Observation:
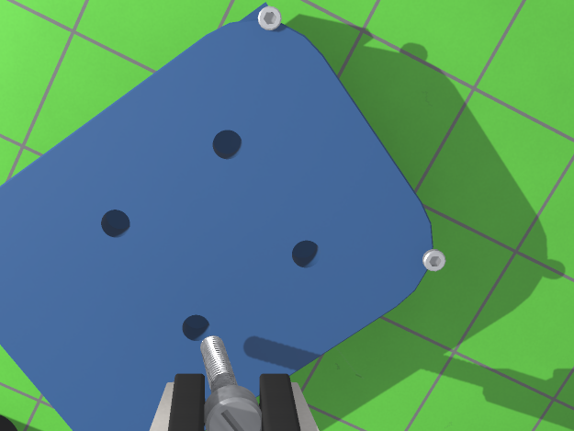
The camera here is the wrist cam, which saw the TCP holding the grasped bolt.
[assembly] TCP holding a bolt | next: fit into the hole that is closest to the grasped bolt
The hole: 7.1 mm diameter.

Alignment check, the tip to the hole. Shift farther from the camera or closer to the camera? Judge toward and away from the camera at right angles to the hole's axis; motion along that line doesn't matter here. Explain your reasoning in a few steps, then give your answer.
Tip at (212, 346), hole at (196, 328)
Gap along the axis ≈ 7.3 mm
Pushed straight in, it lands at (212, 333)
Its miss has a component of 5.1 px farther from the camera
Scale that way ≈ 3.67 px/mm
Offset = 5.1 / 3.67 = 1.4 mm
So: Closer
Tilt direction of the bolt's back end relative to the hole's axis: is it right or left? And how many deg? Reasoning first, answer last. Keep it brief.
Tip at (212, 346)
30 mm back along its center line: (230, 410)
If it were straight, that would be at (210, 411)
The difference has a component of 20.0 px right
At about 4.95 px/mm, that's 20.0 / 4.95 = 4.0 mm
Its back end leans asin(4.0 / 30) = 8° that way, so its tip points left
So: 8° right
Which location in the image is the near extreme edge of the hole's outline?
(196, 314)
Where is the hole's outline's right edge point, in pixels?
(210, 328)
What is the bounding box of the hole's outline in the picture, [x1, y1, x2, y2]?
[182, 314, 210, 340]
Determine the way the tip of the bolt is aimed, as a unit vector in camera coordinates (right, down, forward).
[-0.14, -0.21, 0.97]
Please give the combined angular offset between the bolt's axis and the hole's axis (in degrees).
8
